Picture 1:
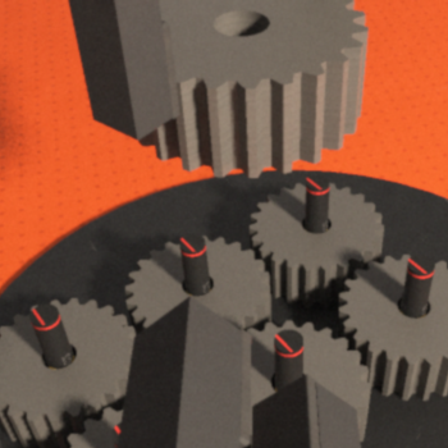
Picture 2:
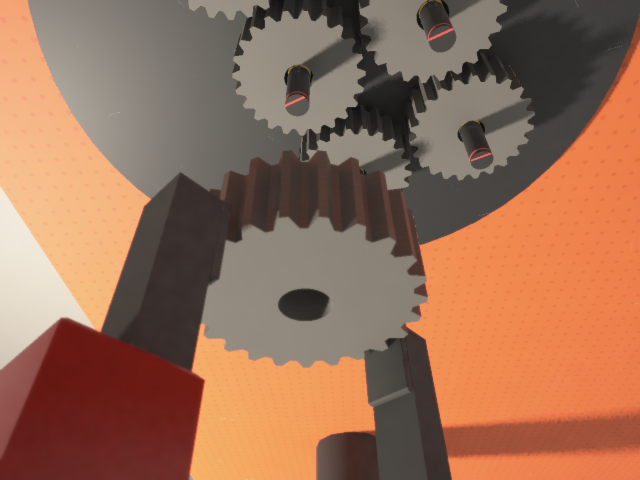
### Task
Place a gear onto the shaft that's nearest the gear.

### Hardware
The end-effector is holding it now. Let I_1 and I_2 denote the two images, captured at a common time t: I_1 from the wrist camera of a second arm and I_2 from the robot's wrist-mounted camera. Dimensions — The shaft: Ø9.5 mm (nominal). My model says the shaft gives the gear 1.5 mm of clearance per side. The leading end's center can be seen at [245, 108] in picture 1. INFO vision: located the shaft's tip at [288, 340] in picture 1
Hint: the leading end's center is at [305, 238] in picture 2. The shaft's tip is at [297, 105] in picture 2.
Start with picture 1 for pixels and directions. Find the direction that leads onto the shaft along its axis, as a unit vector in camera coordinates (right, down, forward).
[0.02, 0.67, 0.74]

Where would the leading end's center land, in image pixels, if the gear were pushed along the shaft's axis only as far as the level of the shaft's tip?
[256, 332]

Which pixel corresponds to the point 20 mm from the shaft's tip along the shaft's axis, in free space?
[288, 297]

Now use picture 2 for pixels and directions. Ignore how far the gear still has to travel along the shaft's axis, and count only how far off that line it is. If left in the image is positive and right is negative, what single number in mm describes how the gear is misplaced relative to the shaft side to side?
-4.7 mm

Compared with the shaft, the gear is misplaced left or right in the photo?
Right

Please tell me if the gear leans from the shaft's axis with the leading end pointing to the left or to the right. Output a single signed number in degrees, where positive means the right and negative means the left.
-1

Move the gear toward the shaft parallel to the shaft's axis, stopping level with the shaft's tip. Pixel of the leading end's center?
[310, 82]

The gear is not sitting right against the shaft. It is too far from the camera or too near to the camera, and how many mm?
Too near to the camera, by 9.9 mm.

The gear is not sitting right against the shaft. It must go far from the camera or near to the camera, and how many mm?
Far from the camera, by 9.9 mm.

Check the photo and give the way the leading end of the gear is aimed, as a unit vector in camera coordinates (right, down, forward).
[-0.01, -0.72, 0.70]

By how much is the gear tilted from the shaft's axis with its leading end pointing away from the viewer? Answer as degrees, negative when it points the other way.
-1

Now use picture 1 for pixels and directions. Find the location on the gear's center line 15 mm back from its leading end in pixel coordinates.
[242, 50]

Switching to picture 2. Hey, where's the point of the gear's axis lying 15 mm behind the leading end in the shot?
[305, 283]
